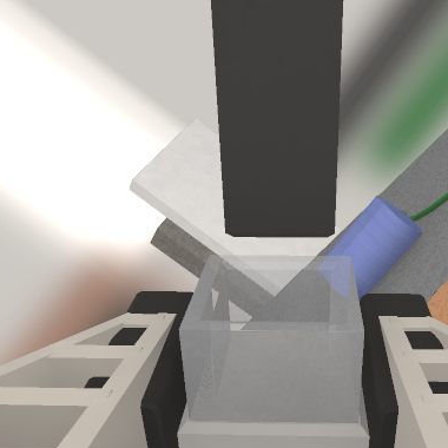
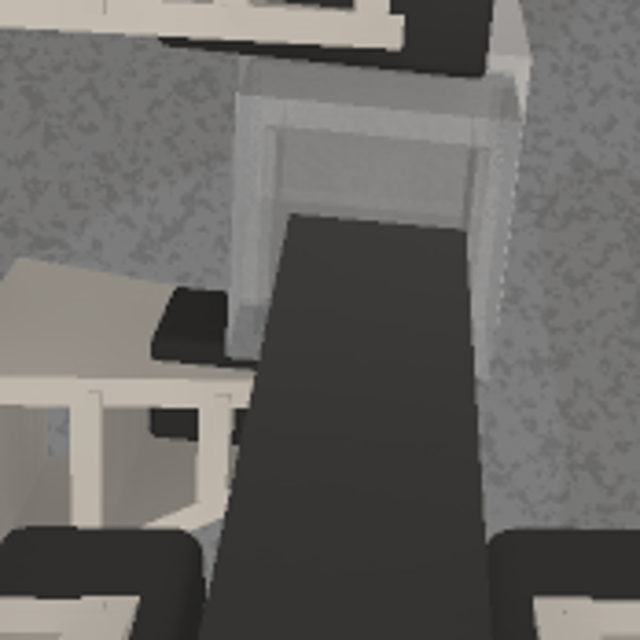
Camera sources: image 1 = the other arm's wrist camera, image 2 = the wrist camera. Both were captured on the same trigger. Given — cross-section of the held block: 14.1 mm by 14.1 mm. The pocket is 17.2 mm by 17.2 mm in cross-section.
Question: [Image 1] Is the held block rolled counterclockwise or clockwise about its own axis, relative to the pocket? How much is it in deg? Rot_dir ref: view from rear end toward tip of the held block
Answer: 0.0°
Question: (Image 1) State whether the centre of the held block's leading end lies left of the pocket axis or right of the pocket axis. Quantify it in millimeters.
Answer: right, 1.0 mm
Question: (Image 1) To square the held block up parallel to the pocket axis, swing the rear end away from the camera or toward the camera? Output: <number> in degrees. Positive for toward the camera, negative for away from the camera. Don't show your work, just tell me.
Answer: 0.0
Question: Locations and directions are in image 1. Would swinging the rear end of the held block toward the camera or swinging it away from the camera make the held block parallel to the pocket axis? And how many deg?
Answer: 0.0°
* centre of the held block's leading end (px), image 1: [282, 221]
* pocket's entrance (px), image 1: [276, 288]
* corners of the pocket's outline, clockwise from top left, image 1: [226, 263], [331, 264], [336, 318], [209, 316]
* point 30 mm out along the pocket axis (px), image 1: [272, 72]
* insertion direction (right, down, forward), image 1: [0.01, 0.89, 0.45]
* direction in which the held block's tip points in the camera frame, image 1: [0.01, 0.89, 0.45]
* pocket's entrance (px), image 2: [368, 243]
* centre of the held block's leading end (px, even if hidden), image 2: [371, 299]
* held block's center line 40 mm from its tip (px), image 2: [352, 546]
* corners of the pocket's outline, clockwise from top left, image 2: [275, 138], [477, 157], [456, 342], [265, 325]
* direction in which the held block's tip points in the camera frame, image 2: [0.00, -0.48, 0.88]
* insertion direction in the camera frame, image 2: [0.00, -0.48, 0.88]
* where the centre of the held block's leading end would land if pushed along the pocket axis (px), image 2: [374, 255]
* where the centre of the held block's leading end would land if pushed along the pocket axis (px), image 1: [282, 286]
